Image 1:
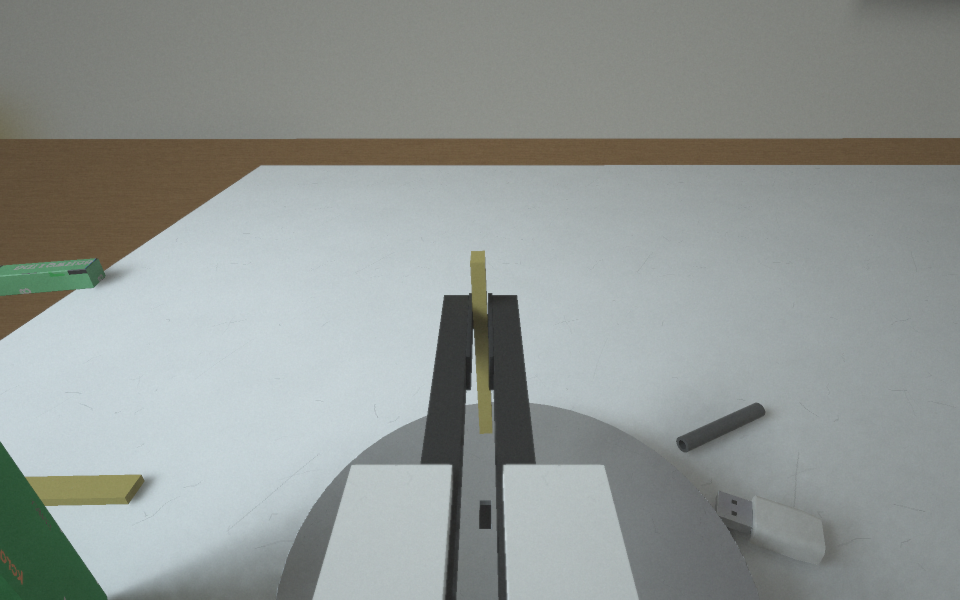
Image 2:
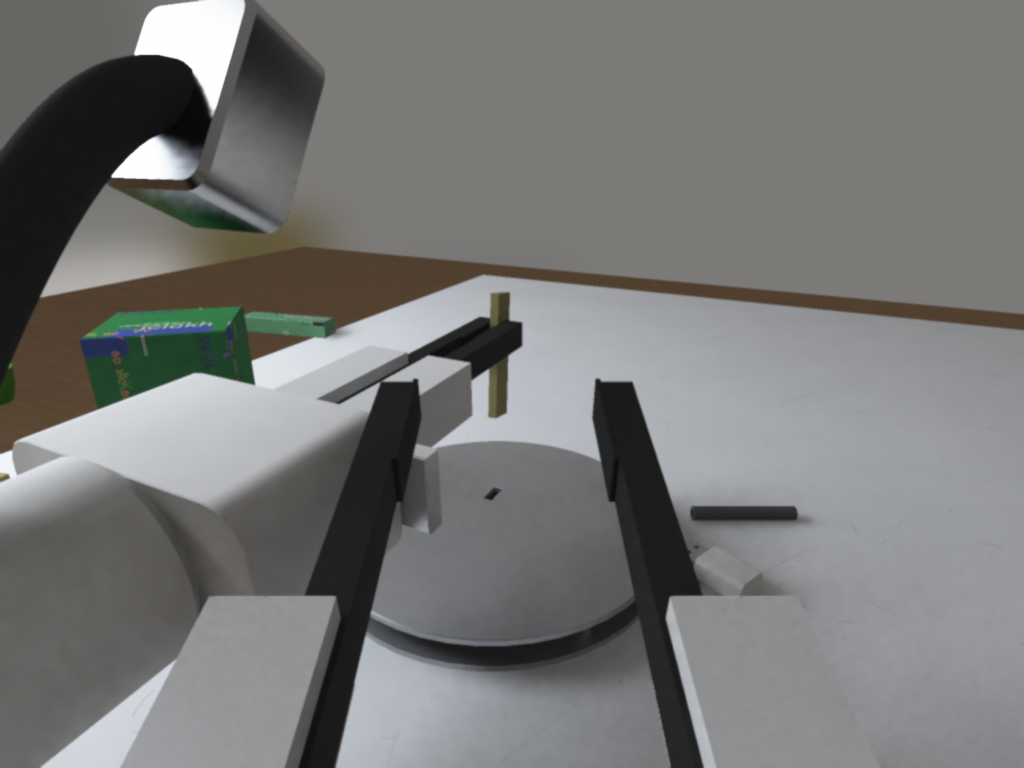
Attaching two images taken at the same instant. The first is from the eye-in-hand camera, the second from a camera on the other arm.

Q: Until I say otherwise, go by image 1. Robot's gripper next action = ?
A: Swing the grasped insert's upper end 2° right and 8° closer to the camera, pivoting on its tip. Move the grasped insert 5 mm closer to the camera. Then slide it straight in.
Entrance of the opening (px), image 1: (485, 514)
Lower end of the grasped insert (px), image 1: (486, 422)
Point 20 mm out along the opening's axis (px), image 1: (485, 475)
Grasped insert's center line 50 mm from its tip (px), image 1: (478, 275)
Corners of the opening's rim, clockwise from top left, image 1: (479, 500), (491, 500), (491, 528), (479, 528)
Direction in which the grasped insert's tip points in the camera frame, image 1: [0.04, 0.93, 0.37]
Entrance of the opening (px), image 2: (493, 493)
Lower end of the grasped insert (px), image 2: (497, 415)
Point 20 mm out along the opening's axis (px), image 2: (492, 456)
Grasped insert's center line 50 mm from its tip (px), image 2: (500, 305)
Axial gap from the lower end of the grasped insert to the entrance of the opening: 39 mm
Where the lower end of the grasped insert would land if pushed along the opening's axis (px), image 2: (498, 488)
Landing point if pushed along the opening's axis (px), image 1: (485, 502)
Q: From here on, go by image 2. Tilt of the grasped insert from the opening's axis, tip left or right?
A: Left
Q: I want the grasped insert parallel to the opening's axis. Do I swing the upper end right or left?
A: Left
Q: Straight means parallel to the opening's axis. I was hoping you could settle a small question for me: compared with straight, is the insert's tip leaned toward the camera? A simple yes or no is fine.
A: Yes
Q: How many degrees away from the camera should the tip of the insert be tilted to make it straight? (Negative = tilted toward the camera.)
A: 8°
